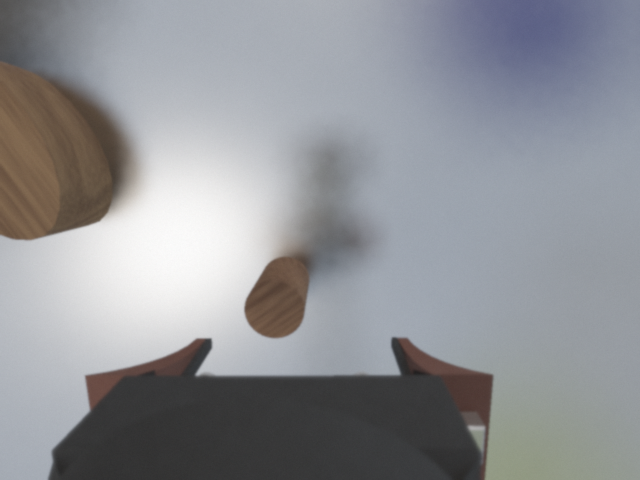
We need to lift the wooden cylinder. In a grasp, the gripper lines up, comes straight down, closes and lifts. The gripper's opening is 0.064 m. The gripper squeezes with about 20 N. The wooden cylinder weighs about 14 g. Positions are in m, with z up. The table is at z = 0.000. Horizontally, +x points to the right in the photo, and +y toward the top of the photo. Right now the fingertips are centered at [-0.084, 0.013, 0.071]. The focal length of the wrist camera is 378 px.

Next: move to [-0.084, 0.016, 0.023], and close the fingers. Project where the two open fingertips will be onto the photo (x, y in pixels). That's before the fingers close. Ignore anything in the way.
[242, 291] and [375, 290]

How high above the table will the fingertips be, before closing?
0.023 m

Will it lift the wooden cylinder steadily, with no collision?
Yes.
